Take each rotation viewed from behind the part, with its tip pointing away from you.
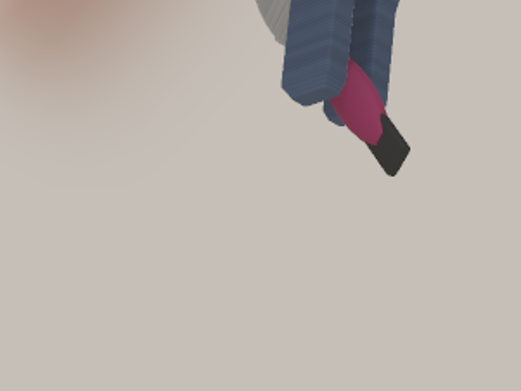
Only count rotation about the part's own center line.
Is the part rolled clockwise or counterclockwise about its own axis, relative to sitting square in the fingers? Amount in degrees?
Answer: 13 degrees clockwise
